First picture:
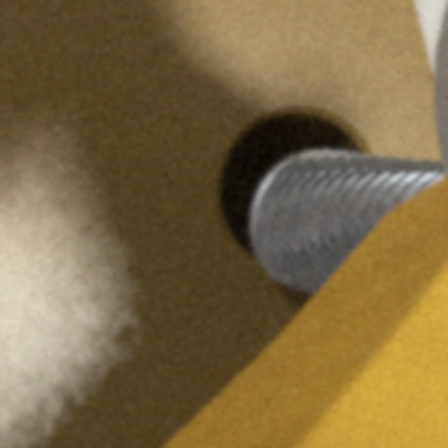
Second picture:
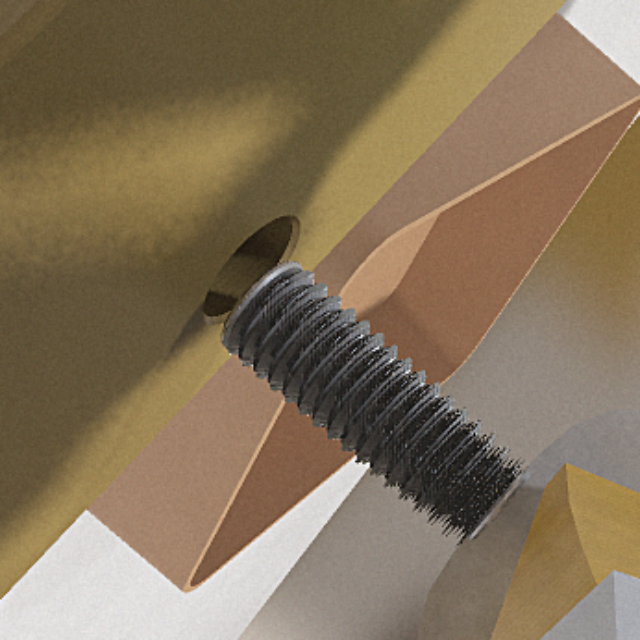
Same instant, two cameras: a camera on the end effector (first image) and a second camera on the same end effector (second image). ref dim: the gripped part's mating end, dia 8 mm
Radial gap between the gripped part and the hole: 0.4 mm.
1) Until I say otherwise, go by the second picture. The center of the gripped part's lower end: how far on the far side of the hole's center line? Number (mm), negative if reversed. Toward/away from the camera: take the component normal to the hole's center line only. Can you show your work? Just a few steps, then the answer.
The second picture: tip at [259, 303], hole at [252, 271]
The first picture: tip at [316, 220], hole at [300, 191]
Let g be the gap along the axis, d the offset away from the second picture's camera, and s the offset downward in the second picture
s ≈ 1.4 mm
In the second picture it looks 1.6 mm out along the axis: 0.94 g + 0.33 d = 1.6
In the first picture it looks 1.1 mm out along the axis: 0.4 g + 0.76 d + 0.52 s = 1.1
Solving: g = 1.9 mm, d = -0.5 mm
=> -0.5

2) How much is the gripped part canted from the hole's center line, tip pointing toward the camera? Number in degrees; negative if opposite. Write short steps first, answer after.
If it were straight, the gripped part would be seen about 72° from end-on
It's seen about 72° from end-on
Its rear end leans 72 - 72 = 0°
=> 0

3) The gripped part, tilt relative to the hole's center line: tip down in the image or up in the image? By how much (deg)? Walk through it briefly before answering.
Tip at [259, 303]
20 mm back along its center line: [481, 495]
If it were straight, that would be at [481, 495]
The difference has a component of 0.0 px down in the image
At about 14.55 px/mm, that's 0.0 / 14.55 = 0.0 mm
Its rear end leans asin(0.0 / 20) = 0° that way
=> 0°
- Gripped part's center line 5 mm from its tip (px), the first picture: [356, 228]
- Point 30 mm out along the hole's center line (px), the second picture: [582, 556]
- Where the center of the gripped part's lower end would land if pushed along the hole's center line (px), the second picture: [237, 284]
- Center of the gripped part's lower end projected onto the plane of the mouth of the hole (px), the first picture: [302, 217]

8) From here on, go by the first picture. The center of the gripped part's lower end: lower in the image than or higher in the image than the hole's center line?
Lower

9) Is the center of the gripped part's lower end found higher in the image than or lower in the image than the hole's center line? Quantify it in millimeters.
Lower, 1.4 mm
